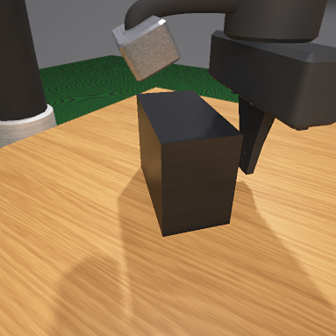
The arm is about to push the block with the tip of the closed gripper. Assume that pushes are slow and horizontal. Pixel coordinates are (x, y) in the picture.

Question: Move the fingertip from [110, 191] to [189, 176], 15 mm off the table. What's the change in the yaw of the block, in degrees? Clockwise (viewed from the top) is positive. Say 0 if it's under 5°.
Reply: 0
